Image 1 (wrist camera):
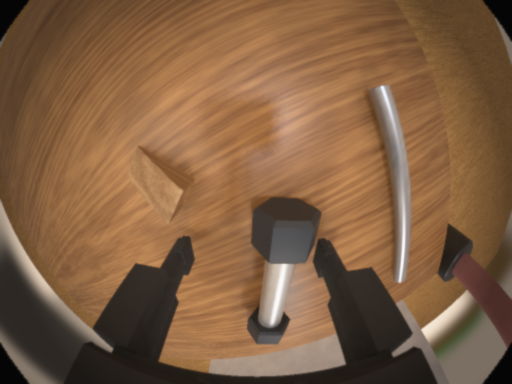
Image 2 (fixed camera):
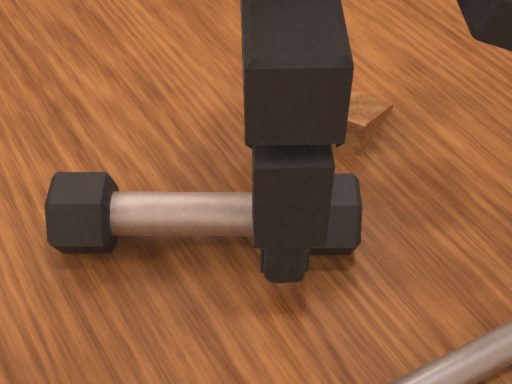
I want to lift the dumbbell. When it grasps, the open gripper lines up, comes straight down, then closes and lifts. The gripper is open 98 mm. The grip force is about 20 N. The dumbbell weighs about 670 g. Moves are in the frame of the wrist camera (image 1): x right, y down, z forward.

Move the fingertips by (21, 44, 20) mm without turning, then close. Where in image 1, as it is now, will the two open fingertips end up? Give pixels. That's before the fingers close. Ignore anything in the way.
(224, 286) and (325, 284)

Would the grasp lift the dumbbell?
Yes
